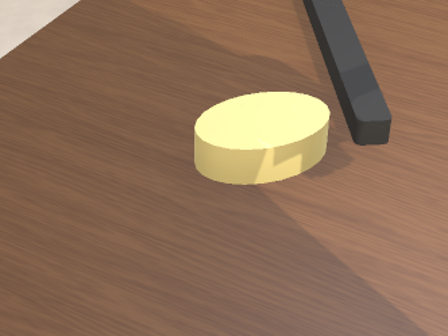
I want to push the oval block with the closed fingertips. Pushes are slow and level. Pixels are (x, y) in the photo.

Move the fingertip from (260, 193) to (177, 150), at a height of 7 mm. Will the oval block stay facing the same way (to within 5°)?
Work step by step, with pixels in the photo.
In the photo, it goes mostly left.
The center of mass is at (262, 136). Projected to the push's height, it's at (261, 144).
The push's line passes below the center of mass.
Pushing left, below the center of mass, turns it clockwise.
Answer: No.
